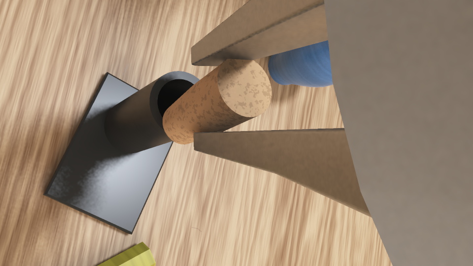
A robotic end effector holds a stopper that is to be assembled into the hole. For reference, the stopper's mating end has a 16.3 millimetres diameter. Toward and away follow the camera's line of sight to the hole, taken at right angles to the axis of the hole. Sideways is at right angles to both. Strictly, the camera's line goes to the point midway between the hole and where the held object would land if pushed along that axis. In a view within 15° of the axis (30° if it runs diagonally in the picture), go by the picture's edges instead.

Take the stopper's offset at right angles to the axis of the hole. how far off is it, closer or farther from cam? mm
closer, 5 mm
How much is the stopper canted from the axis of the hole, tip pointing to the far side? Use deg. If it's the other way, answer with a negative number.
-8
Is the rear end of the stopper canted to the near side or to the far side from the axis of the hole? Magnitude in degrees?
8° to the far side
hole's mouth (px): (181, 103)
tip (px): (181, 124)
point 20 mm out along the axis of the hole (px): (206, 91)
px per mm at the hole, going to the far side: 2.8
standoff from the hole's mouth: 4 mm
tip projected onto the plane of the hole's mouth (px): (176, 125)
